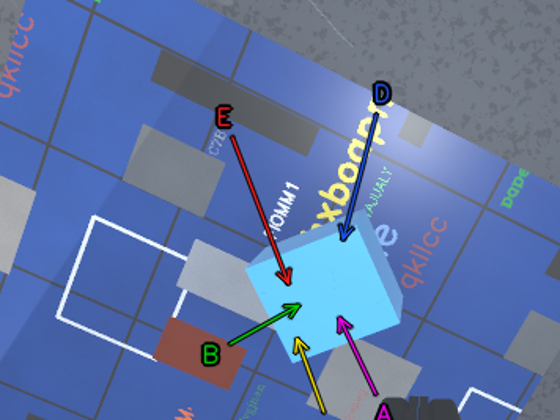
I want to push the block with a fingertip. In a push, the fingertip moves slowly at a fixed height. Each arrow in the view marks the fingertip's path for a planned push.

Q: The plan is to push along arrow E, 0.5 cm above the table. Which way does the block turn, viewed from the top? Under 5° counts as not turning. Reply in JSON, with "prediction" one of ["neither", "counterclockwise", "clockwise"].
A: {"prediction": "counterclockwise"}
